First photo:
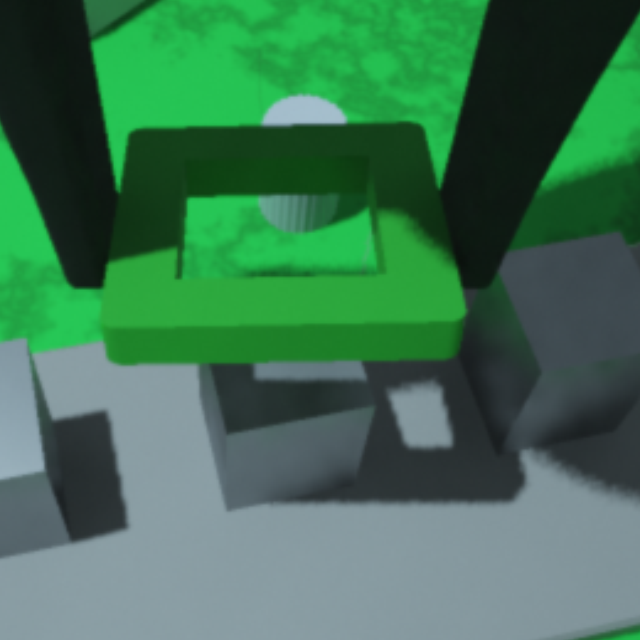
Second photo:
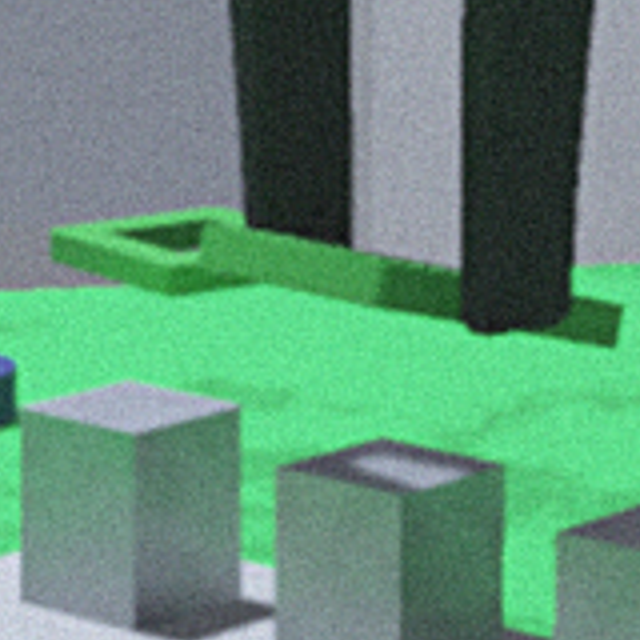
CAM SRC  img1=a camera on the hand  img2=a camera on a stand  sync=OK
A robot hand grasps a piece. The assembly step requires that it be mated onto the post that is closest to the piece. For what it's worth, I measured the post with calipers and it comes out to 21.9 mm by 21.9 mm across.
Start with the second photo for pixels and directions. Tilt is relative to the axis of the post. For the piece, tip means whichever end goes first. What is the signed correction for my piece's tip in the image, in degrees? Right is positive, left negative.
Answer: 10.0°
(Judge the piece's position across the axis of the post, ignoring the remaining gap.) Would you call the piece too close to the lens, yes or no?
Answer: No
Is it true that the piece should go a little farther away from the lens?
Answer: No
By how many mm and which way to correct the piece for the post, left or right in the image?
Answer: 1.7 mm left
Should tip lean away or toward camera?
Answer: away
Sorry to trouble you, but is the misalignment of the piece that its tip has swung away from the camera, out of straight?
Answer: No
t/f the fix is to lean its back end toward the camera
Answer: true
